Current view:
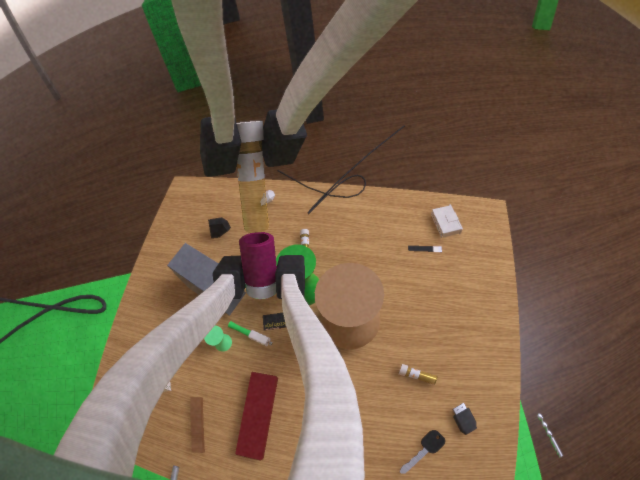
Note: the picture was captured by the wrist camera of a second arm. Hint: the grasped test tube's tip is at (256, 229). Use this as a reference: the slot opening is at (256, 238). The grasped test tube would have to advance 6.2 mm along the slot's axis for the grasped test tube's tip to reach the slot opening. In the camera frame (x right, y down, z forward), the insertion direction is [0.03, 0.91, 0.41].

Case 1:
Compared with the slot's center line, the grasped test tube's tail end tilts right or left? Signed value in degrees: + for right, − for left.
0
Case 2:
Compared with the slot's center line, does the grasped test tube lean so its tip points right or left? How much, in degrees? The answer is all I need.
0°
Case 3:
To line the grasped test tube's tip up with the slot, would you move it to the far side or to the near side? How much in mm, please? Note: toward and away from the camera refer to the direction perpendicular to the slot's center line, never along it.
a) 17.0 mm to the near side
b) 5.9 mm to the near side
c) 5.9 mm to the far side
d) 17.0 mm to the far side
c
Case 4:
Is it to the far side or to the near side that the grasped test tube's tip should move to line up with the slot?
far side
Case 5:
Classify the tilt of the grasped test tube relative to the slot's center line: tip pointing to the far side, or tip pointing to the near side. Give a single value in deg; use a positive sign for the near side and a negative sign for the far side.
3
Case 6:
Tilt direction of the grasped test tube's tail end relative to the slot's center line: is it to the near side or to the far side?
far side
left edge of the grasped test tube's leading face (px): (245, 230)
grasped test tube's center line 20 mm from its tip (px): (250, 175)
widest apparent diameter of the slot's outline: 26 px
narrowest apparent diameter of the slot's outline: 10 px
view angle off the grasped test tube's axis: 71°
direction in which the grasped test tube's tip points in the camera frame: [0.05, 0.93, 0.36]
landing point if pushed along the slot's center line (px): (258, 244)
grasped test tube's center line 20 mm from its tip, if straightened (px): (251, 175)
